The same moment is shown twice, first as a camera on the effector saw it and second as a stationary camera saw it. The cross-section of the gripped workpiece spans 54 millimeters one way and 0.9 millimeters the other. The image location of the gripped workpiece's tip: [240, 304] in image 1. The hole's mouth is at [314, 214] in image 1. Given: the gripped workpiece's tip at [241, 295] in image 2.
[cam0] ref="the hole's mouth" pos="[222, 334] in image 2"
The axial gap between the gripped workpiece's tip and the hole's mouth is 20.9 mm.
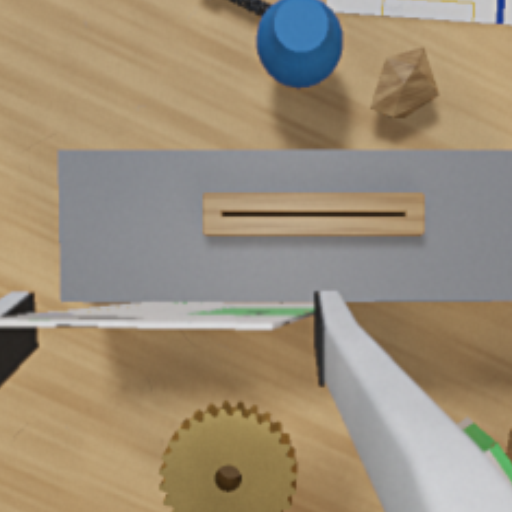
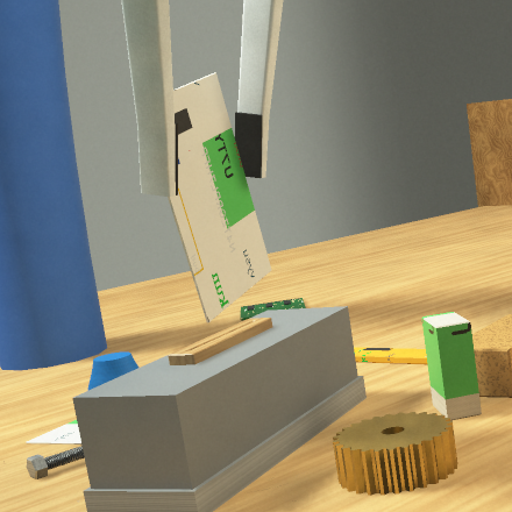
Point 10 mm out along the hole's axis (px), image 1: [315, 212]
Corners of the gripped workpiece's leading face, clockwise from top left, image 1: [150, 302], [334, 303], [334, 306], [150, 305]
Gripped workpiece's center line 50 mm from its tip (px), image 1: [182, 313]
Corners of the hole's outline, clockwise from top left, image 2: [188, 350], [251, 321], [254, 321], [190, 350]
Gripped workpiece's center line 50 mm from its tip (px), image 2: [206, 178]
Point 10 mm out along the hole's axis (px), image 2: [219, 312]
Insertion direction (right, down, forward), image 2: [0.11, 0.97, 0.20]
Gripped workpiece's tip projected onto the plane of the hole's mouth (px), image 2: [249, 344]
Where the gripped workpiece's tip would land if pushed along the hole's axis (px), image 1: [244, 300]

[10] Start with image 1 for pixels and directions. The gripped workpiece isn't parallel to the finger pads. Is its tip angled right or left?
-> Right

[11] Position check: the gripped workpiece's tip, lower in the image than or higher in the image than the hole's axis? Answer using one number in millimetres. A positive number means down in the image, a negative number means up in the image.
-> 25.3

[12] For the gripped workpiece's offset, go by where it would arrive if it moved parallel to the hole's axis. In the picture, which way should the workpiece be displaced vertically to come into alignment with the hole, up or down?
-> Up

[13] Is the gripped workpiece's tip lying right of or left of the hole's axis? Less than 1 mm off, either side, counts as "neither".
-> Left

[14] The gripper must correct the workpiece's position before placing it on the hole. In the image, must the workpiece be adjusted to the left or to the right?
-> To the right

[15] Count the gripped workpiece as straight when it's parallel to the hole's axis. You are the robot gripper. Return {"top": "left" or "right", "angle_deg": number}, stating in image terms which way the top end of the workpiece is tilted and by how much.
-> {"top": "left", "angle_deg": 11.3}

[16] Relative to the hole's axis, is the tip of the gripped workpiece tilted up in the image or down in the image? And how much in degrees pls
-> Down, 0.8 deg

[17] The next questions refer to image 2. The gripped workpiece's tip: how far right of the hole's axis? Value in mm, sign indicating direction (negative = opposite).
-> 10.1

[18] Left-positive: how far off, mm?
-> -10.1 mm
